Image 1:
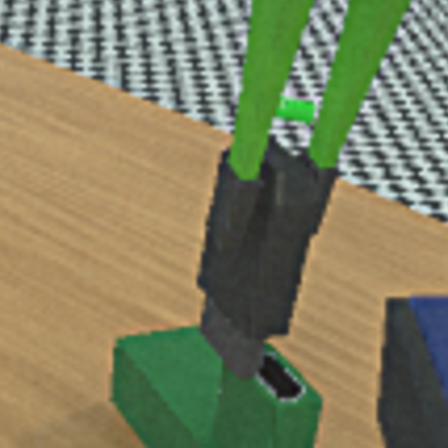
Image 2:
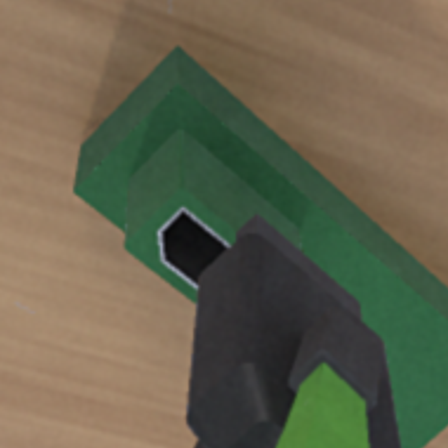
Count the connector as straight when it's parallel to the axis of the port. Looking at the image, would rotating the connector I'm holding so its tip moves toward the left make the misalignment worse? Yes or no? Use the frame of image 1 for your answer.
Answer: Yes

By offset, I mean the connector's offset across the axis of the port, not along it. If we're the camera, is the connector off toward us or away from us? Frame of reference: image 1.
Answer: away from us

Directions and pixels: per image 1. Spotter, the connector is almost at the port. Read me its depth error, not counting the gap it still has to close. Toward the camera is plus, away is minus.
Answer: -1.4 mm

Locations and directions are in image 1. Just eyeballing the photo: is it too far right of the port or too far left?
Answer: It's too far left.
